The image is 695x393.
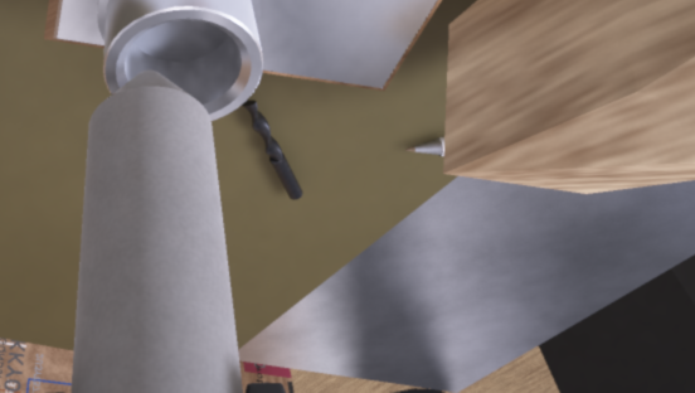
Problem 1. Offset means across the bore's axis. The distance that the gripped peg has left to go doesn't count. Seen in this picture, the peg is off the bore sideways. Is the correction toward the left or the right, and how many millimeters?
Toward the right, 7.4 mm

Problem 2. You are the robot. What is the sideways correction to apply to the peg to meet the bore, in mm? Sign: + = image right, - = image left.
+7.4 mm

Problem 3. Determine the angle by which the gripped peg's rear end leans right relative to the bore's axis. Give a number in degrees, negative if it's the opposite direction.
0.0

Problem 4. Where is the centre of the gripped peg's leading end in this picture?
(149, 80)

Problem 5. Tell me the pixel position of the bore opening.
(183, 72)

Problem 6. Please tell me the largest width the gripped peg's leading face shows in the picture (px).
28 px

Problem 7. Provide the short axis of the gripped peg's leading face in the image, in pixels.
20 px

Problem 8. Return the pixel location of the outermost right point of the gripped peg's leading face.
(163, 79)

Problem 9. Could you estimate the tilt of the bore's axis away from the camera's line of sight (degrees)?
42.5°

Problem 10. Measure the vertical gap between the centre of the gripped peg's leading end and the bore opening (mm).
1.8 mm

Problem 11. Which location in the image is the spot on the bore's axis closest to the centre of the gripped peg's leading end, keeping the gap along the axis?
(184, 78)

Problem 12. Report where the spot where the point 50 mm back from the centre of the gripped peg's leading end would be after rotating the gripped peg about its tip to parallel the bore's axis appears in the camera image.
(154, 300)

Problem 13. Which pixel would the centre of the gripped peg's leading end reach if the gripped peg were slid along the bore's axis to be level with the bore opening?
(149, 74)
